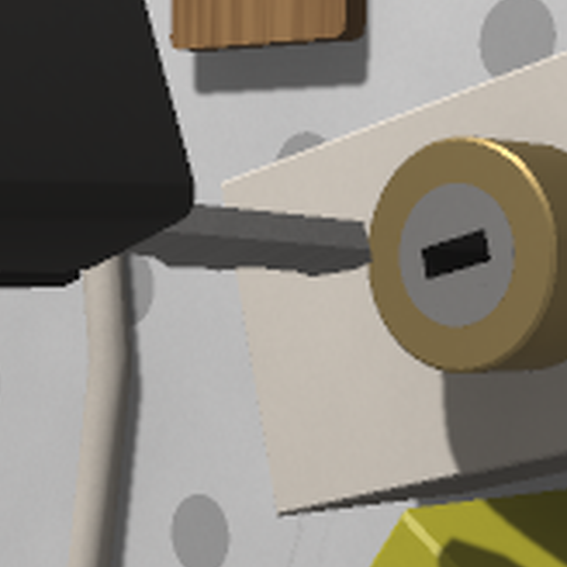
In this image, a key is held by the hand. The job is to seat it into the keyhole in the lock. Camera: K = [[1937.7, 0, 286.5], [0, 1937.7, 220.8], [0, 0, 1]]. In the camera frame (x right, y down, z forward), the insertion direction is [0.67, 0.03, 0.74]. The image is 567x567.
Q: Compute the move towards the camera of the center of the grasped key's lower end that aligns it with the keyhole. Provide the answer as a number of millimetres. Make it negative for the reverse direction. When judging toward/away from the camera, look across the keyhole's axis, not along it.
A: -0.1
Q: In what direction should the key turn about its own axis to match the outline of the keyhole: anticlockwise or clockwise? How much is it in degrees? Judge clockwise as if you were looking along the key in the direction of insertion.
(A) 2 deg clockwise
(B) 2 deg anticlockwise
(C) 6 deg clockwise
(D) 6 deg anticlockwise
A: C
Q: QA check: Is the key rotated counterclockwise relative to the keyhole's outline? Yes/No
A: Yes
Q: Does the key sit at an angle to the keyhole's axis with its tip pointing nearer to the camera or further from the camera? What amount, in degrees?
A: Nearer, 1 deg
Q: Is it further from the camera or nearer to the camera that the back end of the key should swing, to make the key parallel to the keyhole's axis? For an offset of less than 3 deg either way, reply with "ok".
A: ok
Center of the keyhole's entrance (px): (455, 254)
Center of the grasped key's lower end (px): (360, 251)
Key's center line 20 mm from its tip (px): (191, 237)
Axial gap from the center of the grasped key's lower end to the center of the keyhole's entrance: 13.4 mm
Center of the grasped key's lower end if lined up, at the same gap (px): (360, 252)
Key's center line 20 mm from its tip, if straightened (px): (194, 247)
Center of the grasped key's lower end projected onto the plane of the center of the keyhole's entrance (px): (456, 254)
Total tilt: 2 deg
